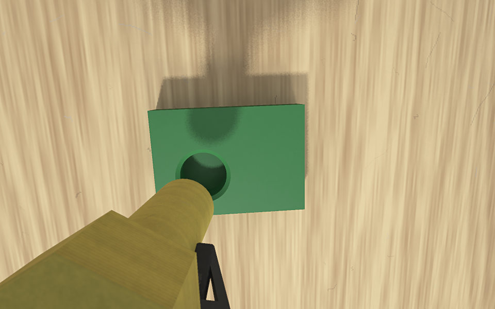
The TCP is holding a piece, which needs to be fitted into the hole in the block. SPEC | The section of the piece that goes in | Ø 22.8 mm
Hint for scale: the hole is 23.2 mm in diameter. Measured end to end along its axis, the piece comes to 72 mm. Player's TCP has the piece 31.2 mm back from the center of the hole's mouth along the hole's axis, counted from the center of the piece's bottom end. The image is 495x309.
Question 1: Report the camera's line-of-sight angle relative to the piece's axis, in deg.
24.6°
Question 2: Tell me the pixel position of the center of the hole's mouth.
[203, 176]
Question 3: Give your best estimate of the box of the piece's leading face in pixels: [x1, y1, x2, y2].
[161, 182, 209, 228]
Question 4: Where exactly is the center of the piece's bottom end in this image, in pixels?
[185, 205]
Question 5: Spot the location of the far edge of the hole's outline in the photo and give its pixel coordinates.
[196, 197]
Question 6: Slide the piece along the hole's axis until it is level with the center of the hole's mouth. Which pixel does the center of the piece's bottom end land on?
[194, 182]
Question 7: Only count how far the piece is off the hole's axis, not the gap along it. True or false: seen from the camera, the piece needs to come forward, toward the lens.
True
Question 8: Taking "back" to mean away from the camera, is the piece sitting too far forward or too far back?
too far back
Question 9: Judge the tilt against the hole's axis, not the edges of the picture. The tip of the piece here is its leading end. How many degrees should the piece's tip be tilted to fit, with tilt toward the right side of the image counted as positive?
-6.4°
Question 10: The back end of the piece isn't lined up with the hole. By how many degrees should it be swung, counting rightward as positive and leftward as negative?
+6.4°
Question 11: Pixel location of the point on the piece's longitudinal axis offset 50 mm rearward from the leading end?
[131, 282]
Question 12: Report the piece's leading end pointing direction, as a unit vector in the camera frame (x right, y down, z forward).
[0.05, -0.18, 0.98]
